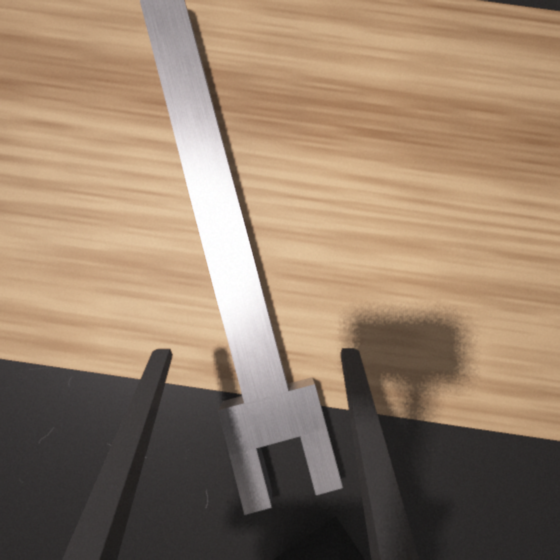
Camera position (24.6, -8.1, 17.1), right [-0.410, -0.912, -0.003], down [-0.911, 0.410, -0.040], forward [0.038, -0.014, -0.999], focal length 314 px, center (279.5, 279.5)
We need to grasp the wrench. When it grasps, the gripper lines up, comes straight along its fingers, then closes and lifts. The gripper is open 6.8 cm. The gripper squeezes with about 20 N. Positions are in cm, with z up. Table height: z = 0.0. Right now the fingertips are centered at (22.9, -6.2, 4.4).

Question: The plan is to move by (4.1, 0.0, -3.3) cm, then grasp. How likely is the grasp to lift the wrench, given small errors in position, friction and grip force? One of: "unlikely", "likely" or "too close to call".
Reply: too close to call

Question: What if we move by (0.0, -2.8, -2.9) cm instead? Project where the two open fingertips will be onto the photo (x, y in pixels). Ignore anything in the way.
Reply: (243, 317) and (380, 317)
